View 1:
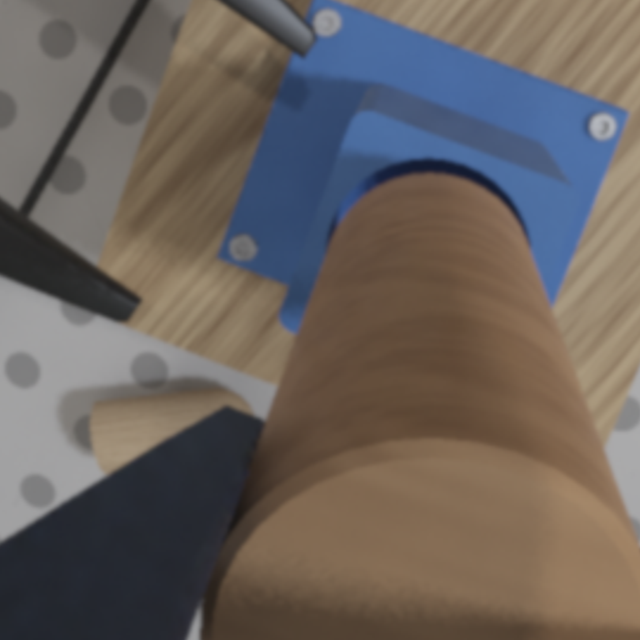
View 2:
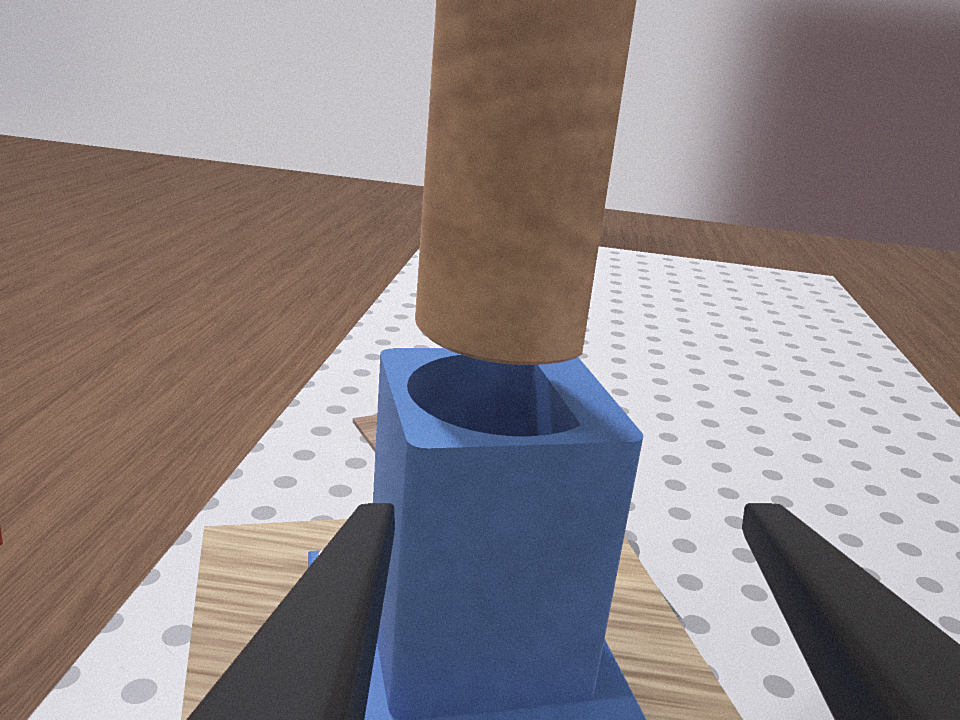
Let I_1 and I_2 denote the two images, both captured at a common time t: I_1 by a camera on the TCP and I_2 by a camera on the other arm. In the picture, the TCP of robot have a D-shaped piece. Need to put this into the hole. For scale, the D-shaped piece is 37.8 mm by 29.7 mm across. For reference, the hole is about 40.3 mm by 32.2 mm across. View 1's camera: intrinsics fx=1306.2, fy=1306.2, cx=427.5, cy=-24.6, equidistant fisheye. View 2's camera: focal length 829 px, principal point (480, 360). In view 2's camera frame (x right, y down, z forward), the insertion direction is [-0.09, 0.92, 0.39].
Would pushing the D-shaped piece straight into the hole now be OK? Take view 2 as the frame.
Yes. It's lined up and straight, so guide it straight in.
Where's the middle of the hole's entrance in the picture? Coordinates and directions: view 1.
(428, 260)
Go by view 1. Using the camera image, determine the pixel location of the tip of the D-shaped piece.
(428, 273)
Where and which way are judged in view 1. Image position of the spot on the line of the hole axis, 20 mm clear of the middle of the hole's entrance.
(428, 284)
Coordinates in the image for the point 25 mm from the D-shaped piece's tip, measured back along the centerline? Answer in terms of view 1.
(428, 307)
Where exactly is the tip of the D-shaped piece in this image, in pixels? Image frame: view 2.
(506, 330)
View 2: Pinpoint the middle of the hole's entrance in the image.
(502, 390)
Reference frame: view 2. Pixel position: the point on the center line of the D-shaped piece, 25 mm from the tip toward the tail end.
(520, 209)
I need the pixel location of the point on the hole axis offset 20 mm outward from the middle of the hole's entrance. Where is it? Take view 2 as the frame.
(512, 301)
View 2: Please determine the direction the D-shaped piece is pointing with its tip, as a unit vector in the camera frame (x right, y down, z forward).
[-0.09, 0.92, 0.39]
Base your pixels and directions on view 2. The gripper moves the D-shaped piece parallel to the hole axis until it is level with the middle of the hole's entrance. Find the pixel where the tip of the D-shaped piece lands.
(499, 390)
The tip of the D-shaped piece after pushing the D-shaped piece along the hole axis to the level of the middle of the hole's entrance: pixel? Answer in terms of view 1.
(428, 257)
